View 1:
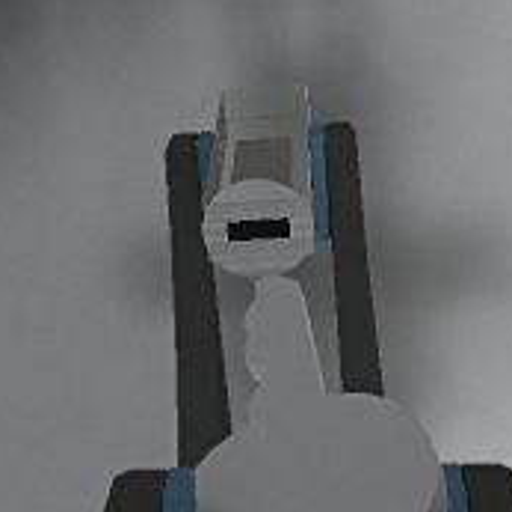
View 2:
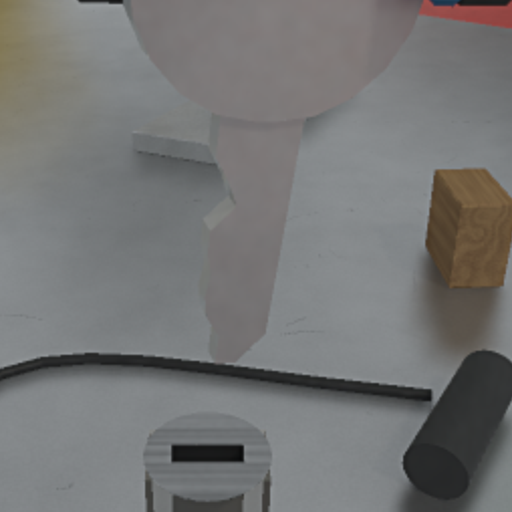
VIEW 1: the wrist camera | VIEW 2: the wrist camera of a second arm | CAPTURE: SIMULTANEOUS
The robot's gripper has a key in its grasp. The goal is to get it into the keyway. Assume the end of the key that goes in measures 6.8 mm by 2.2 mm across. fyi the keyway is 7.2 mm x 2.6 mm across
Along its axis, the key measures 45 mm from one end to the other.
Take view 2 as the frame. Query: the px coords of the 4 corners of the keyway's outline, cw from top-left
[171, 445], [243, 444], [244, 462], [170, 463]
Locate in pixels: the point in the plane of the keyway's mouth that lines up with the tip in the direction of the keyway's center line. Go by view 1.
[270, 230]
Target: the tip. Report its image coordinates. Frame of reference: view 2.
[222, 356]
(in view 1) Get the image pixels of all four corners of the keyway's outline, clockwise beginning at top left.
[225, 221], [288, 217], [290, 237], [228, 241]
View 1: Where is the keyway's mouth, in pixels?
[258, 229]
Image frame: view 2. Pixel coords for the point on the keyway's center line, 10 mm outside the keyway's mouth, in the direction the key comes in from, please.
[207, 372]
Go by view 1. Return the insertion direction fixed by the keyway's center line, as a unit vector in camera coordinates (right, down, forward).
[-0.01, -0.39, 0.92]
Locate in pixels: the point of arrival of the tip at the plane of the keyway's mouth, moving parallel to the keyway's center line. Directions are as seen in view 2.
[221, 455]
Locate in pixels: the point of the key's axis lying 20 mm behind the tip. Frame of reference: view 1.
[287, 402]
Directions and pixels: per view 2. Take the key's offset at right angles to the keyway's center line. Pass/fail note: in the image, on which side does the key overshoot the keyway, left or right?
Right
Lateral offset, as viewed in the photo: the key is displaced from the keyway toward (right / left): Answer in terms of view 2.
Right
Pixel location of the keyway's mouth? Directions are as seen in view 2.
[207, 453]
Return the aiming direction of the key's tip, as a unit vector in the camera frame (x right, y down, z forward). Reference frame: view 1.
[-0.13, -0.38, 0.92]
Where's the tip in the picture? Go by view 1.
[267, 285]
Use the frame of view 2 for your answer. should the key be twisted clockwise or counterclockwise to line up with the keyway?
clockwise
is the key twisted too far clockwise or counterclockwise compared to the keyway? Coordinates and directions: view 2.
counterclockwise
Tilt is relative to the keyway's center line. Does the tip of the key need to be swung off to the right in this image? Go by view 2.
Yes.
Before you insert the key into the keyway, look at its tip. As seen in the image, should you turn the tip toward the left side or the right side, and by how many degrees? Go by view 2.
The right side, 7 degrees
